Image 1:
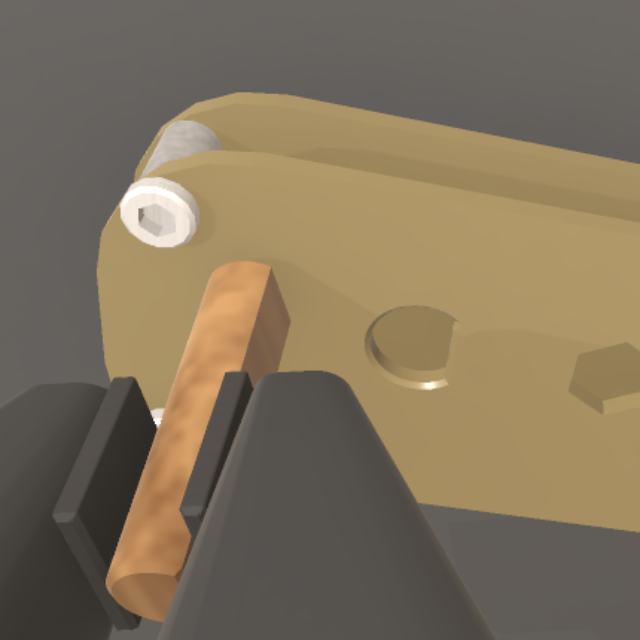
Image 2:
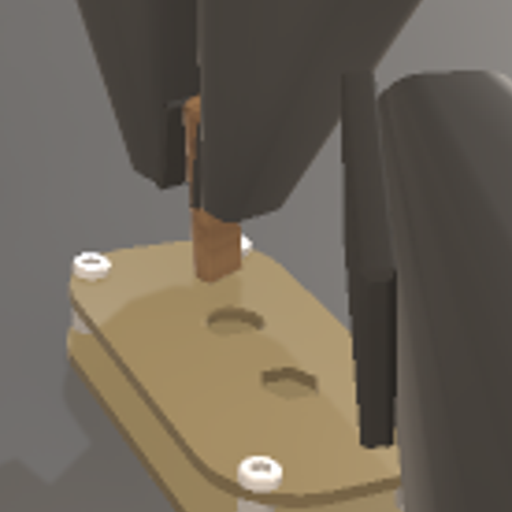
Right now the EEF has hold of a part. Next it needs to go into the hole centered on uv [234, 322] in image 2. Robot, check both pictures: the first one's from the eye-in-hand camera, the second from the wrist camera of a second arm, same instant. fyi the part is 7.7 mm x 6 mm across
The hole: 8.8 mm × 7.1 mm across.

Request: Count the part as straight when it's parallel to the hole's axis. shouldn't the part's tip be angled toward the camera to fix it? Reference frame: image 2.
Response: yes
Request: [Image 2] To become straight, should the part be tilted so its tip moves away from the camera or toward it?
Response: It should be tilted so its tip moves toward the camera.
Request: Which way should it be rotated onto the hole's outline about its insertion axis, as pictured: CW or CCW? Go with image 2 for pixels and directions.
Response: CW
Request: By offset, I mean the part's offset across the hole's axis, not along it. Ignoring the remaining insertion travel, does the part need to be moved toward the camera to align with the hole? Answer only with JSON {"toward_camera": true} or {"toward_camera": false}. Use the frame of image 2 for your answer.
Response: {"toward_camera": true}
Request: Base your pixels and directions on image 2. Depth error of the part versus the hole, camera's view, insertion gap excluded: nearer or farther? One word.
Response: farther
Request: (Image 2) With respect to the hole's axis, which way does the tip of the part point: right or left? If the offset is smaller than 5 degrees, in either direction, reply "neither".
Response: right
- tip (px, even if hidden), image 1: (256, 290)
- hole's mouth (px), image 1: (419, 348)
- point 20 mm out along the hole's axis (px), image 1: (395, 514)
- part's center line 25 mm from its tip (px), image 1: (181, 540)
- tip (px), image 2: (218, 273)
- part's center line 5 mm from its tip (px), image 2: (216, 245)
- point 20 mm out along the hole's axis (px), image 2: (246, 203)
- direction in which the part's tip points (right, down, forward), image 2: [0.03, 0.89, 0.46]
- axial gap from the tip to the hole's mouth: 1 mm
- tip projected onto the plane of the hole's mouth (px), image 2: (218, 276)
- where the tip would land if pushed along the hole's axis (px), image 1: (258, 286)
